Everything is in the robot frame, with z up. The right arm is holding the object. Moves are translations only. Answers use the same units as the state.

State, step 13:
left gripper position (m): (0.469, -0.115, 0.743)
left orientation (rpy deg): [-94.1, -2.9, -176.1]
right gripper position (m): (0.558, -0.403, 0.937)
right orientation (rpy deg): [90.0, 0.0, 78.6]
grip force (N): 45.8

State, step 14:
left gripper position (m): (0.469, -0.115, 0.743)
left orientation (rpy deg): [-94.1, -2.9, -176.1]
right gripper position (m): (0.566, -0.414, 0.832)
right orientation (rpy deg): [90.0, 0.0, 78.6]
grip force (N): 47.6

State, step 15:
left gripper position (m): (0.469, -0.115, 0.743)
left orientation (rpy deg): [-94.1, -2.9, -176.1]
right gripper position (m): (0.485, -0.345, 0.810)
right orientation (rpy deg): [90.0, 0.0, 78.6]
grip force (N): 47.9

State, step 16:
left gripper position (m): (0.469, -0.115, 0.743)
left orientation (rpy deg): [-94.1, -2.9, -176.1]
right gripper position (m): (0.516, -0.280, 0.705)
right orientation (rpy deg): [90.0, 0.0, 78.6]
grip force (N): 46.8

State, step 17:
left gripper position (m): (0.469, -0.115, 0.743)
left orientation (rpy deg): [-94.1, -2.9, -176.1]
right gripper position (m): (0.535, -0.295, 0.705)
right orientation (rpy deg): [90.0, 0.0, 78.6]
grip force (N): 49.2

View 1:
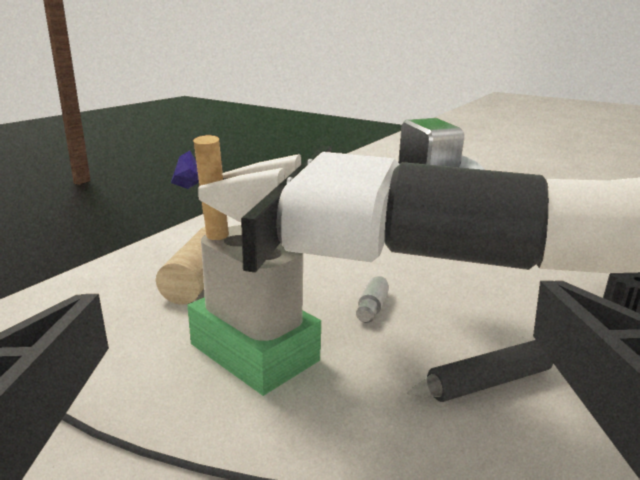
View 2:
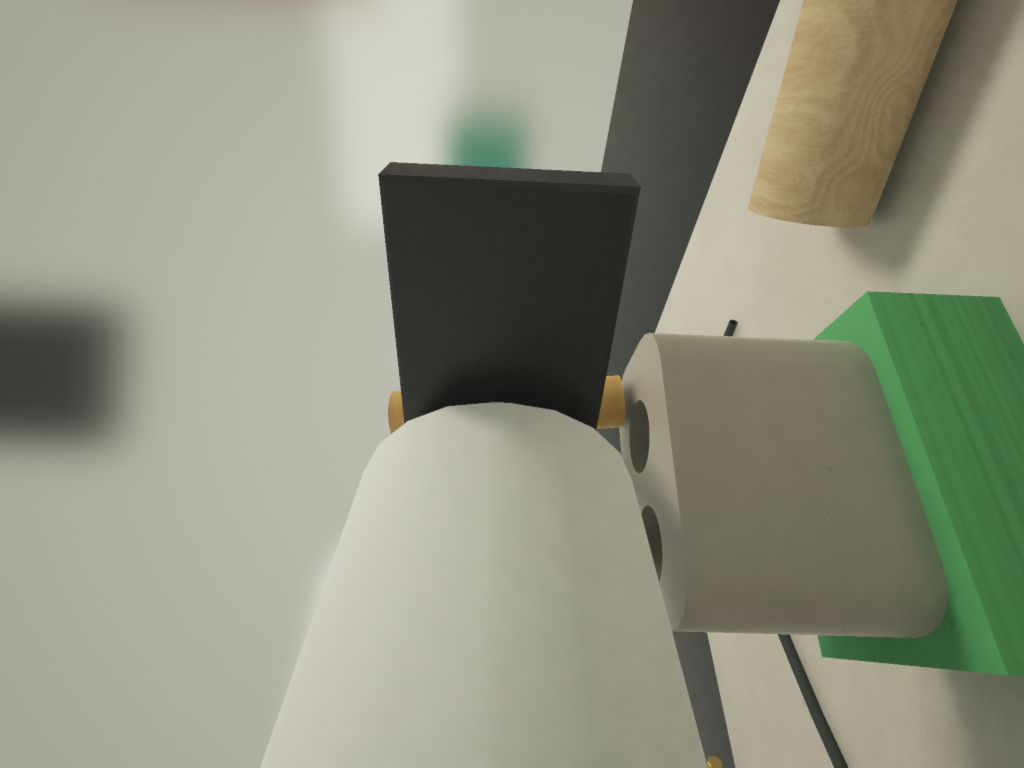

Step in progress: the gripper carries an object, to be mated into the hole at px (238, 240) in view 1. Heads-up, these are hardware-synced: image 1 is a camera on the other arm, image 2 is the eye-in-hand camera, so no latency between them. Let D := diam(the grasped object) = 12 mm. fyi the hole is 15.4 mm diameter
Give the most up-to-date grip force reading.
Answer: 49.2 N

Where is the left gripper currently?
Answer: (0.469, -0.115, 0.743)

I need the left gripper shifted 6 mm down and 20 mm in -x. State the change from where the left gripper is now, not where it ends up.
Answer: (-0.020, 0.000, -0.006)
